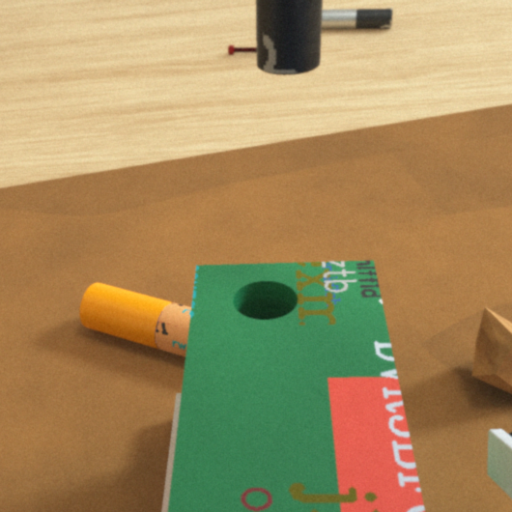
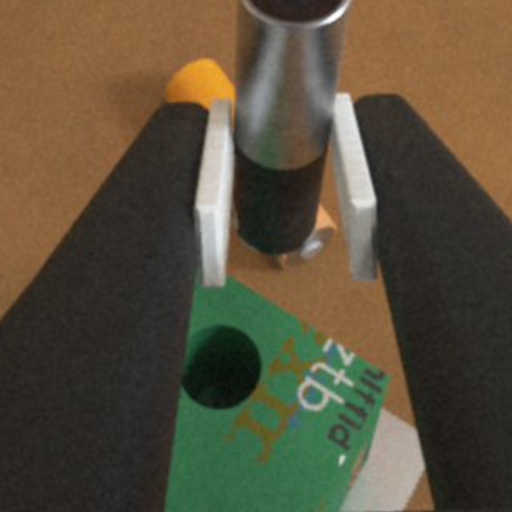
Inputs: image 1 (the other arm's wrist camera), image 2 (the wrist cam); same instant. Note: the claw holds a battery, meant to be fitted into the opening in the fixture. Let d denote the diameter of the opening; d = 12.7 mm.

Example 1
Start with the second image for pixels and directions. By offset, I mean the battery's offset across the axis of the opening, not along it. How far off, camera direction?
3.6 mm too far from the camera.
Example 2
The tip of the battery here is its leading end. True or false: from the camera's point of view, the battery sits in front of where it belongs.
False
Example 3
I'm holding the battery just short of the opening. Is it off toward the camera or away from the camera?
It's off away from the camera.
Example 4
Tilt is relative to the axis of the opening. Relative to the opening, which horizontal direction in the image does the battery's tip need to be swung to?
Right
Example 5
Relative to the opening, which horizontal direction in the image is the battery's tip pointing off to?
Left
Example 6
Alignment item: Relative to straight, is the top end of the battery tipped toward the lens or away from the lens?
The top end is tipped 2.3° away from the lens.
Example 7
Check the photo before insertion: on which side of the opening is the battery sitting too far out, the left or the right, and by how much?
The right, 8.2 mm
